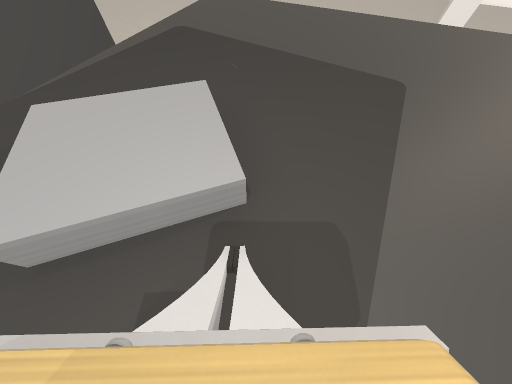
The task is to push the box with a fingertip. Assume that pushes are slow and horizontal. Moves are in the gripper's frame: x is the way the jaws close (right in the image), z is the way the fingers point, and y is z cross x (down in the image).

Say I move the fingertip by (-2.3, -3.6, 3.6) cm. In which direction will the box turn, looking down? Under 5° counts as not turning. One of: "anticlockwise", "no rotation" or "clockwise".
anticlockwise
